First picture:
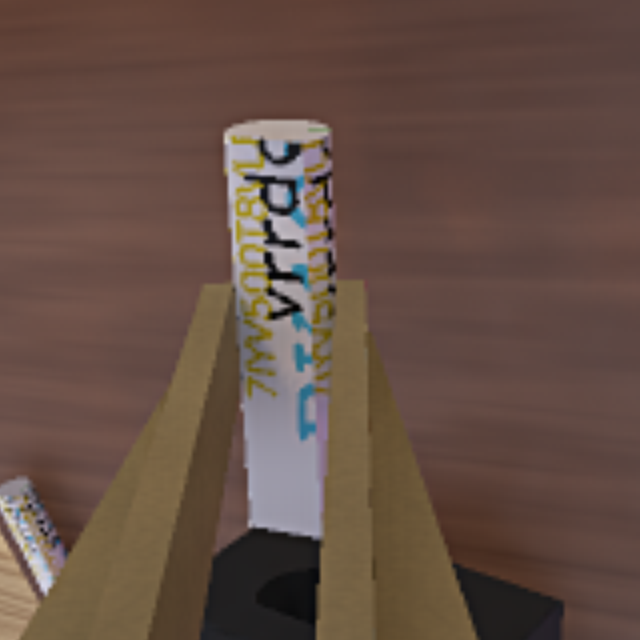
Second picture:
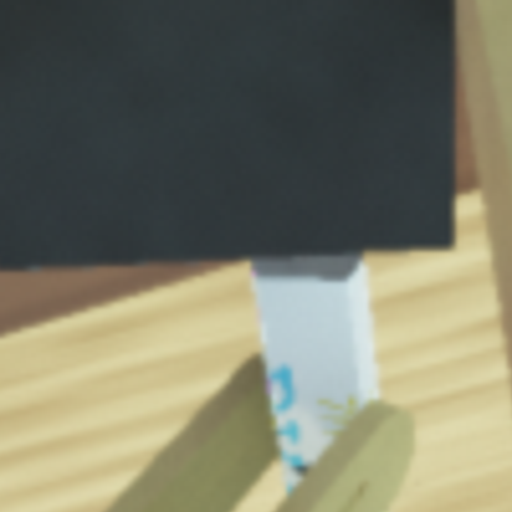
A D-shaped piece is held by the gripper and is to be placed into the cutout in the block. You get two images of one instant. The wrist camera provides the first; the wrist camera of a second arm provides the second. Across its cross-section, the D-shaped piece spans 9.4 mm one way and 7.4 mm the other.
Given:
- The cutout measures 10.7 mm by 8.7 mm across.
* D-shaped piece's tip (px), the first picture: (299, 520)
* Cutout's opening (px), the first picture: (308, 598)
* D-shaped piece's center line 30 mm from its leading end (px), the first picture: (282, 231)
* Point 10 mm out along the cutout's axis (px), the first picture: (304, 513)
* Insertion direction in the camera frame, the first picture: [-0.04, 0.90, 0.43]
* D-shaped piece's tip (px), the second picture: (307, 256)
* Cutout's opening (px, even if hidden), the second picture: (283, 191)
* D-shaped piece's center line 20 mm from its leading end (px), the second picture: (327, 419)
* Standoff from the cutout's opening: 8.1 mm
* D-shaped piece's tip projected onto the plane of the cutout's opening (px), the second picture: (303, 180)
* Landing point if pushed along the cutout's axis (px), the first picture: (301, 588)

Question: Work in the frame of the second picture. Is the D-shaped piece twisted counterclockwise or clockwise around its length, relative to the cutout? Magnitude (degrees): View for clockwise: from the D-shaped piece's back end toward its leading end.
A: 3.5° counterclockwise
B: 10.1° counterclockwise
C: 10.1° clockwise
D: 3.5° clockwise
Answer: B

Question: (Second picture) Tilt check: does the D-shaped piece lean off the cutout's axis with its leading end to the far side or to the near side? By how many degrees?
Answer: Near side, 3.0°

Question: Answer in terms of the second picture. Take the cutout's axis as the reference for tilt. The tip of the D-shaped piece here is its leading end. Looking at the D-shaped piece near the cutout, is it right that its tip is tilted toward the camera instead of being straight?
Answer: Yes

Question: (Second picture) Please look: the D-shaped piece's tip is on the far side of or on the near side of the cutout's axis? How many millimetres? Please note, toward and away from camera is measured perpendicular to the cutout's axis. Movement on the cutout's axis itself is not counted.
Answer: Far side, 1.1 mm

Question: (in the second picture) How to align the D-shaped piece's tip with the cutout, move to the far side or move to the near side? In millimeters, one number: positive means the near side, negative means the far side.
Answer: 1.1

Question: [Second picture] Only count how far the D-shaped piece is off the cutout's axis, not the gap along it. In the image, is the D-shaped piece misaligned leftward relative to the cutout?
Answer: No

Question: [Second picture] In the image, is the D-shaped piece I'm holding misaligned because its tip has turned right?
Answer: No

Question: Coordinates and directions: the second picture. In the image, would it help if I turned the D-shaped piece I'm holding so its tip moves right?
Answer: Yes
